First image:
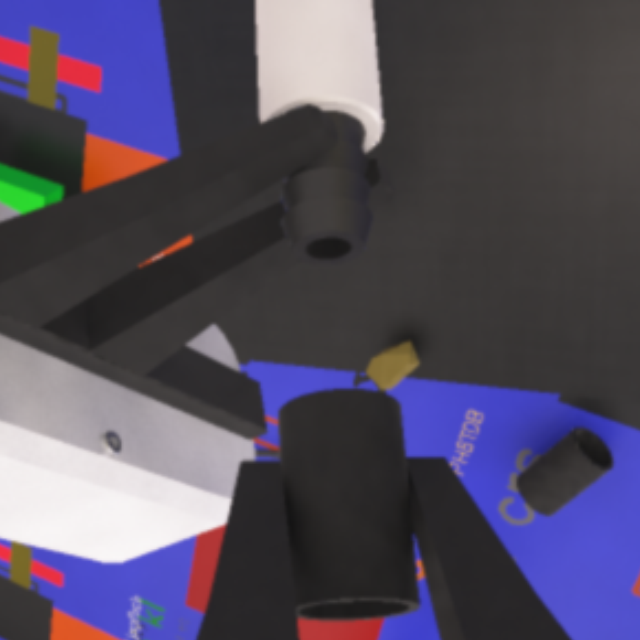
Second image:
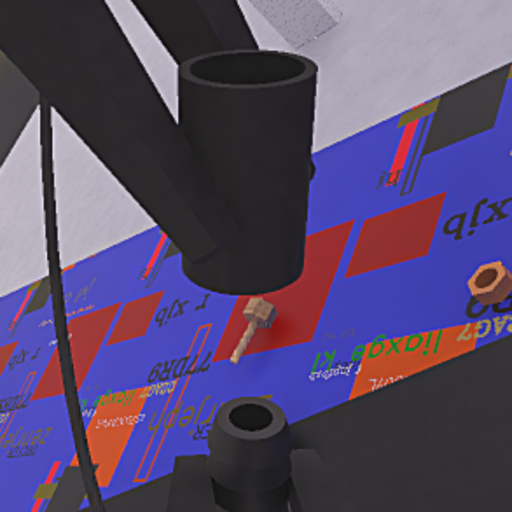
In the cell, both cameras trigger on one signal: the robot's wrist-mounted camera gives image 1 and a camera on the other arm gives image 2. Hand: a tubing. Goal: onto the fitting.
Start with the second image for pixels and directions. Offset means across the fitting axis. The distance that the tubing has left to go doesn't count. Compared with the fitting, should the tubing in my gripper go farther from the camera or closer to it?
It should go closer to the camera.

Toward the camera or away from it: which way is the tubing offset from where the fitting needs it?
Away

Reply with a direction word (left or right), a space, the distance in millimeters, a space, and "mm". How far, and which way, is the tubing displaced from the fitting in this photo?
left 2.0 mm
